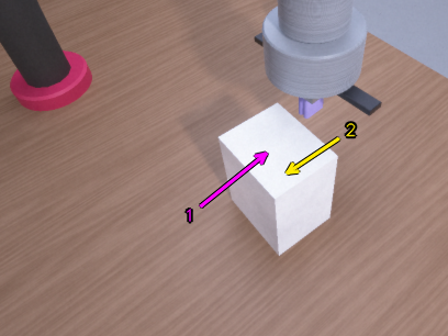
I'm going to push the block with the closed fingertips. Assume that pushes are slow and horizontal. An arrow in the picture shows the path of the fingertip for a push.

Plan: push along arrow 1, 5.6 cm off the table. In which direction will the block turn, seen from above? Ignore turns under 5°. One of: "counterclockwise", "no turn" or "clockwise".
clockwise
